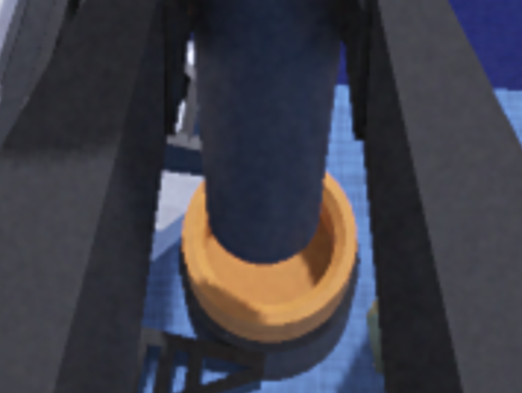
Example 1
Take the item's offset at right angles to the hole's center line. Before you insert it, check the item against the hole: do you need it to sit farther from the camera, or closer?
Farther
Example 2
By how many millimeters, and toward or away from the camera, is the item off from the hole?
2.0 mm toward the camera.
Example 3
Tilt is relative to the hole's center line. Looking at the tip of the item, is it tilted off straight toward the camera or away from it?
Toward
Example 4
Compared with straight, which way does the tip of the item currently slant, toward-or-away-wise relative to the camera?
Toward the camera
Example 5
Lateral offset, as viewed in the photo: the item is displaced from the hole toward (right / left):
Left
